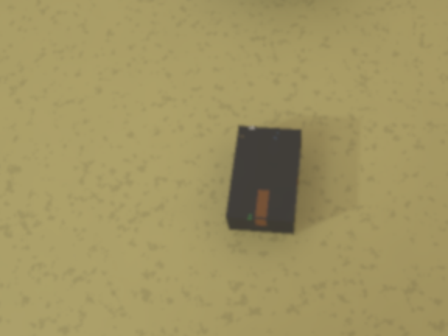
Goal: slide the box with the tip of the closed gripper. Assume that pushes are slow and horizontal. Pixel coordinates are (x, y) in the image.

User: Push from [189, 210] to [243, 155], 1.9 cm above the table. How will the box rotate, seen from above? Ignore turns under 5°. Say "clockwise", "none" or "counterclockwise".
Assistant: clockwise
